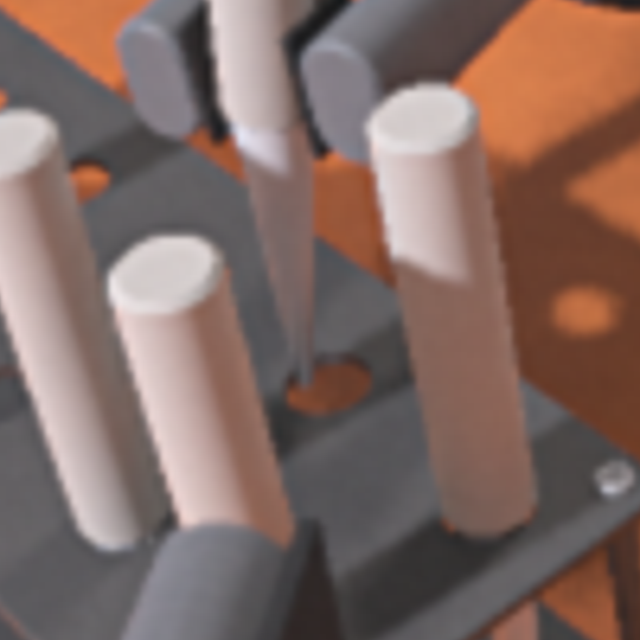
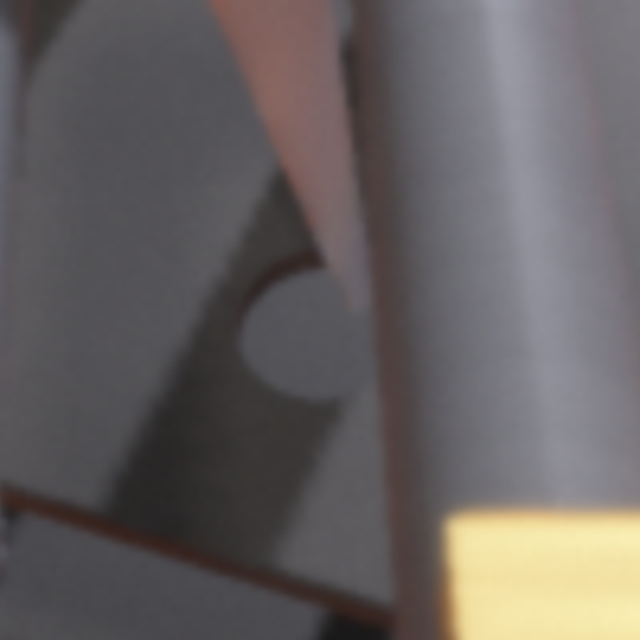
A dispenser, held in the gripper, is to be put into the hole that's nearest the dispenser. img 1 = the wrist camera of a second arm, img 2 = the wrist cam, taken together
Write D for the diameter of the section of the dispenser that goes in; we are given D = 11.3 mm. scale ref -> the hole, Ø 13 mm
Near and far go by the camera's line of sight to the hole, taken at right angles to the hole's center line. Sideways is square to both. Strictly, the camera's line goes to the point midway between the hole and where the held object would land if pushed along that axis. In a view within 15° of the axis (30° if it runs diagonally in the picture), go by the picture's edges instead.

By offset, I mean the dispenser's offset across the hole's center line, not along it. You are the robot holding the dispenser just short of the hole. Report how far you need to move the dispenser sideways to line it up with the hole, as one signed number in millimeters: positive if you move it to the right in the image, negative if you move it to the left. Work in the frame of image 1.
+3 mm
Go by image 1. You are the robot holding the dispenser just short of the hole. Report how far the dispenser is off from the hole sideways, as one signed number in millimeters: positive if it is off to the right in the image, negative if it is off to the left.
-3 mm
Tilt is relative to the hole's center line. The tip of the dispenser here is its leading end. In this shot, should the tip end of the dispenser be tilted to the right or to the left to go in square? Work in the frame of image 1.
It should be tilted to the right.
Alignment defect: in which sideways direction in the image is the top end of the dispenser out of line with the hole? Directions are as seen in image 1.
Right
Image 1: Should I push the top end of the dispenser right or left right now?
Left
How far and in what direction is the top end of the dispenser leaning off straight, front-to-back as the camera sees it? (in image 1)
5° toward the camera
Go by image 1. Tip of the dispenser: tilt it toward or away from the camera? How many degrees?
Toward, 5°
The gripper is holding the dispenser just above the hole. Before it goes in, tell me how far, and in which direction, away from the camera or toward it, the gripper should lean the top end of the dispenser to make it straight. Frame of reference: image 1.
5 degrees, away from the camera
